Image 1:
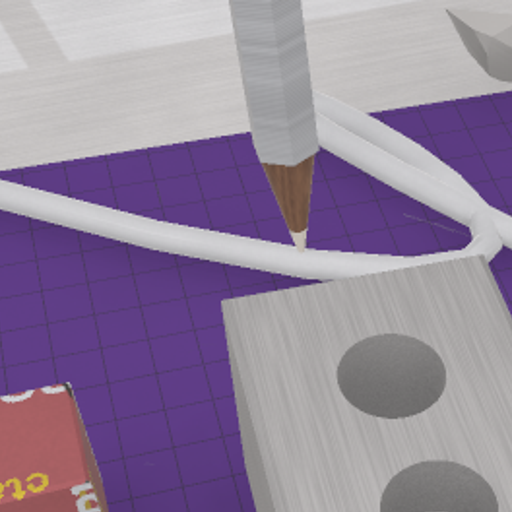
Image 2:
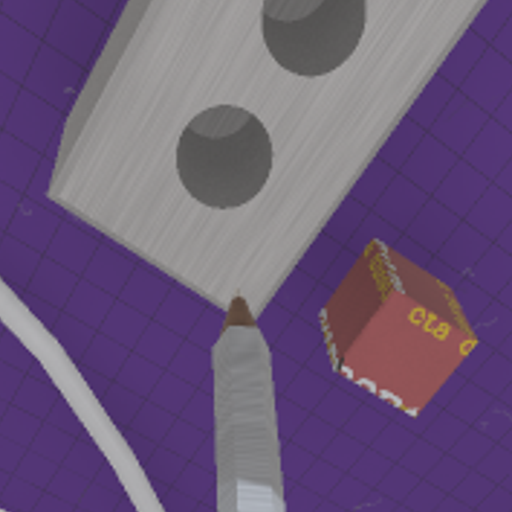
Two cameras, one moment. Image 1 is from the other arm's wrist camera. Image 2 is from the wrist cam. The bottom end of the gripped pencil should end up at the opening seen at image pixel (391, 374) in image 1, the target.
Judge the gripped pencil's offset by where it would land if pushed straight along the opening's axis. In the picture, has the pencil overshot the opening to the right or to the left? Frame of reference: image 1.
It has overshot to the left.
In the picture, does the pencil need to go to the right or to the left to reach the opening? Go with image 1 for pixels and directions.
It needs to go to the right.
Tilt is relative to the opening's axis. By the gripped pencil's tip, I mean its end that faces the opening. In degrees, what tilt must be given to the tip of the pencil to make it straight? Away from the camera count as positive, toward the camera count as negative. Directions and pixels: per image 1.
+5°
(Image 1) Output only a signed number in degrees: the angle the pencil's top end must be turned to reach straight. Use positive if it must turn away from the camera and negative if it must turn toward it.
-5
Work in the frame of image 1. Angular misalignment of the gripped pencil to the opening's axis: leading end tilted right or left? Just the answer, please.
right
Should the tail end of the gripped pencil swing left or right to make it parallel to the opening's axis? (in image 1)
right
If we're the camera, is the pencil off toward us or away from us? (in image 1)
away from us
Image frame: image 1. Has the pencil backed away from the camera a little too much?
Yes
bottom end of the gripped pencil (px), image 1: (301, 250)
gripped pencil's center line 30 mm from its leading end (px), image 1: (271, 47)
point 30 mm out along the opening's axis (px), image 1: (397, 218)
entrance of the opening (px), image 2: (224, 158)
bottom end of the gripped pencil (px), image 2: (237, 290)
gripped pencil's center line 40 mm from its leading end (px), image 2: (247, 446)
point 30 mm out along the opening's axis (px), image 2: (233, 227)
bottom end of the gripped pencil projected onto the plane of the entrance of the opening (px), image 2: (232, 253)
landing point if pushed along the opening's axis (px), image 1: (305, 327)
